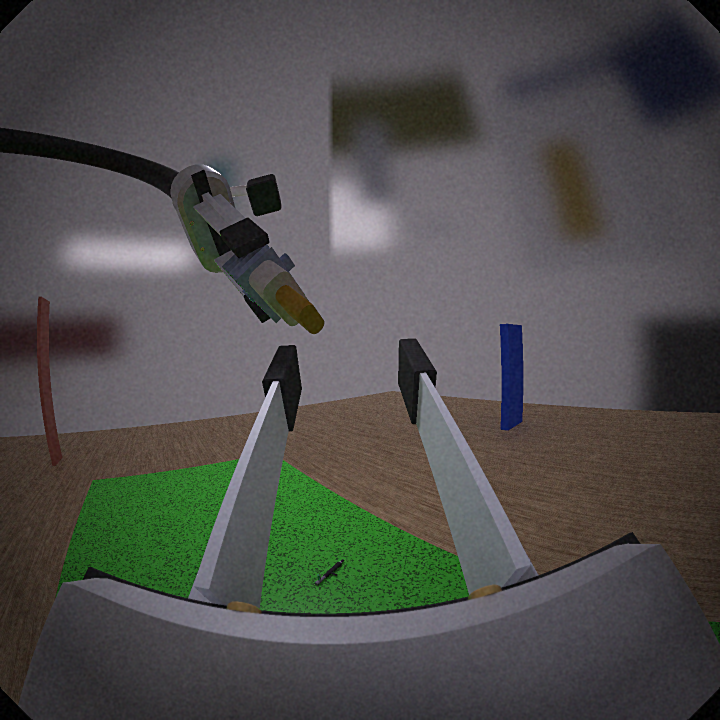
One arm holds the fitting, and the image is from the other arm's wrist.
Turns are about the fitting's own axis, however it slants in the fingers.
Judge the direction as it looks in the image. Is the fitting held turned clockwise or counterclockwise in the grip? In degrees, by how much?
16° counterclockwise
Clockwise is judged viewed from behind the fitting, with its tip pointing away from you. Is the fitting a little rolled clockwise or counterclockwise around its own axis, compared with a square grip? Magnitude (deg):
16° clockwise
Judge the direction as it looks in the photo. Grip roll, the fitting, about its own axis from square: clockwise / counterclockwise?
counterclockwise
